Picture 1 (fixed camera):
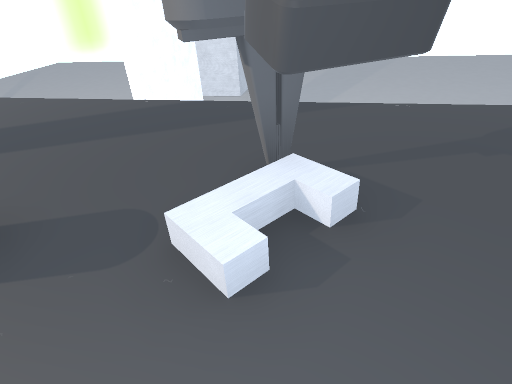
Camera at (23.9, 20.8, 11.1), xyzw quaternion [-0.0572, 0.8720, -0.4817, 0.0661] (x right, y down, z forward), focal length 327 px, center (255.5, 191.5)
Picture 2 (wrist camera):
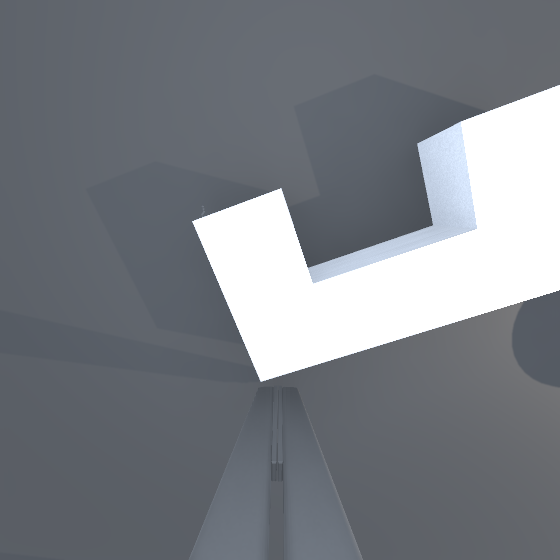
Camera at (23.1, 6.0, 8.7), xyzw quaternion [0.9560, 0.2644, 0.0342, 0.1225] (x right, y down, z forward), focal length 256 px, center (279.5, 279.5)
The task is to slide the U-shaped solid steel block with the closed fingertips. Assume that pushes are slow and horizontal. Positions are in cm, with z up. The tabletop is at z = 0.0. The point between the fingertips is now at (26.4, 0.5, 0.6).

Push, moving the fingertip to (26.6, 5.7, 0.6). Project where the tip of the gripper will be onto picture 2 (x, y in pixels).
(366, 277)

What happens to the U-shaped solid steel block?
It slides, and turns clockwise by about 20° (seen from above).

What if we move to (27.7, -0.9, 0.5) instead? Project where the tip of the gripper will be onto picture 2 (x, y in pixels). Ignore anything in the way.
(288, 434)
